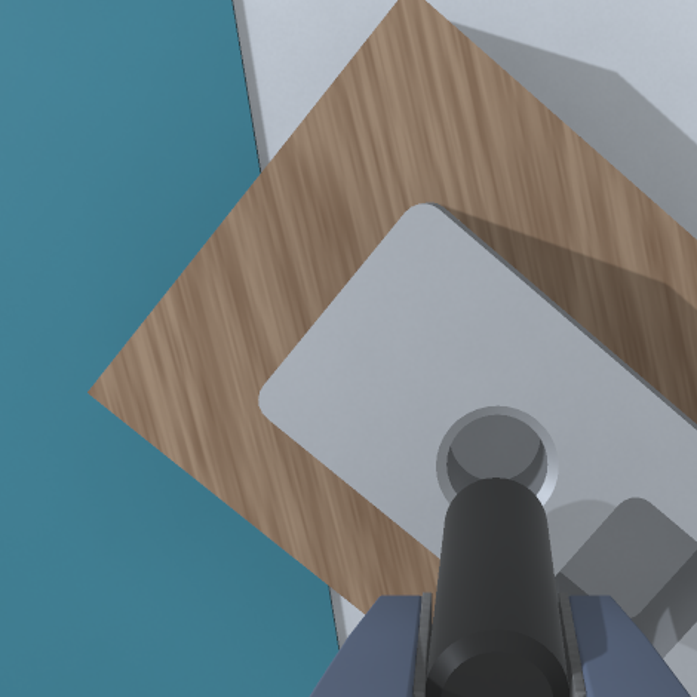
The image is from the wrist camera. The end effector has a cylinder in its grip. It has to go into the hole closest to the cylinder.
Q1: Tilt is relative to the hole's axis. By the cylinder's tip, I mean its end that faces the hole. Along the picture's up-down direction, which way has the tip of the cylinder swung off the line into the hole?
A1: Upward

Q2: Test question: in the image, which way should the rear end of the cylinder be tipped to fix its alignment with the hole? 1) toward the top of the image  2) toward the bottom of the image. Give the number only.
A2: 1

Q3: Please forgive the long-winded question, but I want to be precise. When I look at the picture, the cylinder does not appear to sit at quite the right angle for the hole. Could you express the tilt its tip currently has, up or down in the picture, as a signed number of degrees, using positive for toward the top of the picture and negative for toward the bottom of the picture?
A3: +3°

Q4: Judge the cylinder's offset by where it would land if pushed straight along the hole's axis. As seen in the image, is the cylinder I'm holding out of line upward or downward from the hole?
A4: downward

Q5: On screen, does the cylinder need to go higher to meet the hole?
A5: Yes
